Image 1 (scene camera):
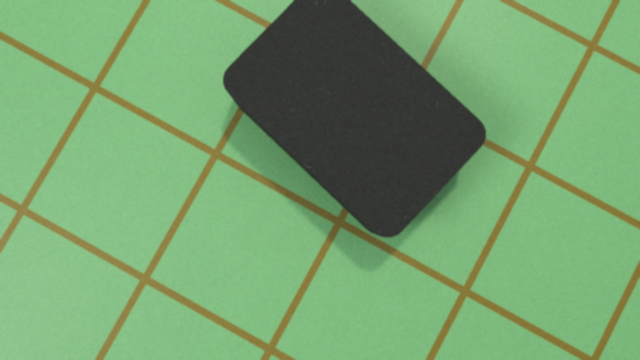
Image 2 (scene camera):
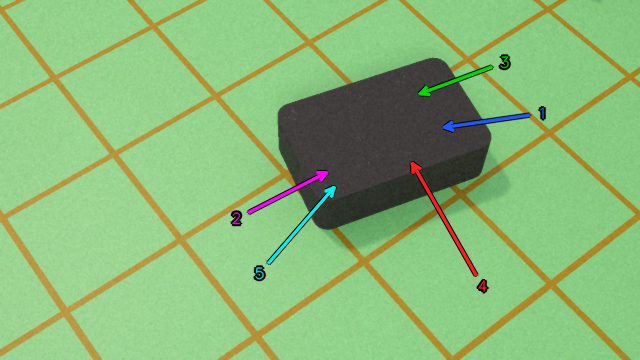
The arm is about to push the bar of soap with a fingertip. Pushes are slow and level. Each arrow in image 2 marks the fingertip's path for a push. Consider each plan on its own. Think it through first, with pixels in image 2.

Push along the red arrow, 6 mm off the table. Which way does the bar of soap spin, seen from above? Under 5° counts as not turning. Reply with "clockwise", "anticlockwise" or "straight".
Center of mass: (381, 141)
Path: (475, 274) to (412, 163)
Looking along the push, its line passes 10 mm right of the center of mass.
Pushing on the right turns it counterclockwise.
Answer: anticlockwise

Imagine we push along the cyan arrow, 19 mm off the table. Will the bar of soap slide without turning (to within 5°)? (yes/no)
Center of mass: (381, 141)
Path: (268, 262) to (333, 187)
Looking along the push, its line passes 1 mm left of the center of mass.
That leaves almost no lever to turn it.
Answer: yes
